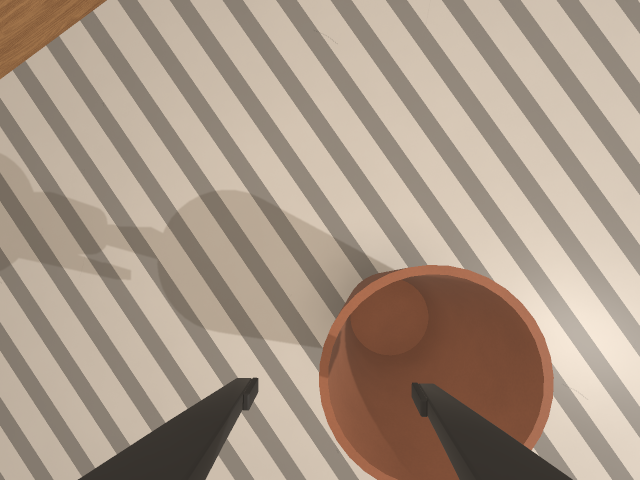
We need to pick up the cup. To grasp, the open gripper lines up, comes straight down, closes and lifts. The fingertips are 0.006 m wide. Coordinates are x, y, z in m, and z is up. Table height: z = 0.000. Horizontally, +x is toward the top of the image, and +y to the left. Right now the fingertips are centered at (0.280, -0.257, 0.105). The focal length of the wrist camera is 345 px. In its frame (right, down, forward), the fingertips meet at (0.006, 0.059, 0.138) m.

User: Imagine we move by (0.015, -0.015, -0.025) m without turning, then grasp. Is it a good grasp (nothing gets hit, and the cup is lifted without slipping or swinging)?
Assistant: Yes.

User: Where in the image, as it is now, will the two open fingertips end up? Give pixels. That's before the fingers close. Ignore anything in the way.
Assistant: (301, 331) and (432, 334)

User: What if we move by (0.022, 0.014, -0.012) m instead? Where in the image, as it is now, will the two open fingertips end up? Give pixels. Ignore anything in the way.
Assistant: (233, 323) and (372, 326)

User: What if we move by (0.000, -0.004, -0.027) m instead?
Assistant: (278, 361) and (407, 365)
